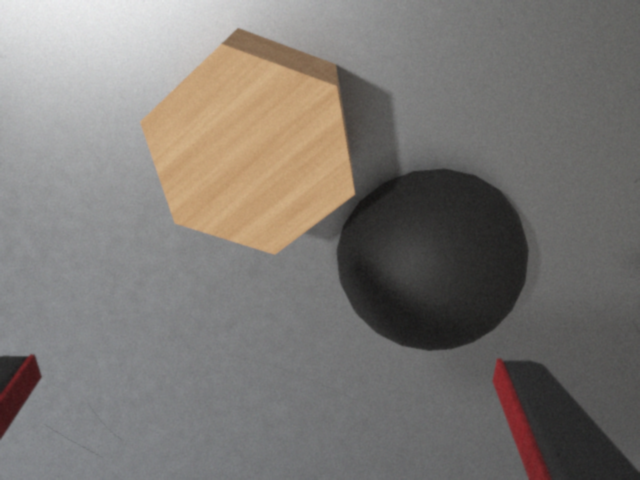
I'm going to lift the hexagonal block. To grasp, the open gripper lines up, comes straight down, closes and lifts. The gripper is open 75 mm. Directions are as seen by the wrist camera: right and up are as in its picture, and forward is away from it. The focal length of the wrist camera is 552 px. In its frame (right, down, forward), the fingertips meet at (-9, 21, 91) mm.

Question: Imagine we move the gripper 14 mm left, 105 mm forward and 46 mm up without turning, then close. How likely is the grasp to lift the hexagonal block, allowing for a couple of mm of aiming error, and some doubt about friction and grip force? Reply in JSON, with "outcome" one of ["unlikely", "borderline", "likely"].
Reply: {"outcome": "borderline"}

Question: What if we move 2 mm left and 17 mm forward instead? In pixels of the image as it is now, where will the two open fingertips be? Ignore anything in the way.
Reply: (72, 345) and (456, 349)

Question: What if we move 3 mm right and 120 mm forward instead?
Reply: (207, 294) and (403, 295)

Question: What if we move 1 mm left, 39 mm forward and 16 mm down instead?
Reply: (119, 396) and (437, 400)

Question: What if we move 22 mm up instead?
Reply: (39, 232) and (494, 235)

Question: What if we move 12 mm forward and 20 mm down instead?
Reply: (72, 455) and (473, 459)

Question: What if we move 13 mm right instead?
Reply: (118, 365) and (574, 369)
